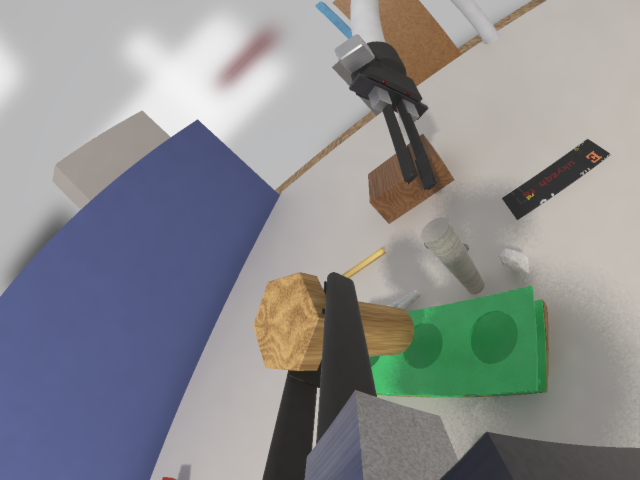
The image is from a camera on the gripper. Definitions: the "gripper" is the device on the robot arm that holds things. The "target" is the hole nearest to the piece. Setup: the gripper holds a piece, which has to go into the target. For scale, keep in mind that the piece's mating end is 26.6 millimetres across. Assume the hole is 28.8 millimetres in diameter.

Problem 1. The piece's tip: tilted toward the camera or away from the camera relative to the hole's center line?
Away
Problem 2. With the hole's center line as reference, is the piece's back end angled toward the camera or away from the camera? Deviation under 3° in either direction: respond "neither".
Toward
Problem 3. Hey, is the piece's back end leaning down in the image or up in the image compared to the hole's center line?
Down
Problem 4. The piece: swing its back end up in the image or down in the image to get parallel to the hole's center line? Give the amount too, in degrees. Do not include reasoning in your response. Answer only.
Up, 10°
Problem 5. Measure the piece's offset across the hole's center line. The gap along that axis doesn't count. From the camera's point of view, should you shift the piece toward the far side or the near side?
The near side
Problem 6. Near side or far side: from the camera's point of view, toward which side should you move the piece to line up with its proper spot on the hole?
Near side
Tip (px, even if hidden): (395, 331)
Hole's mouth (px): (421, 345)
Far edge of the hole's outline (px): (404, 339)
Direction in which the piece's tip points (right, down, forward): [0.73, 0.25, 0.64]
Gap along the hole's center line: 24.9 mm
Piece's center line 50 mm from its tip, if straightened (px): (328, 305)
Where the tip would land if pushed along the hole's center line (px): (419, 339)
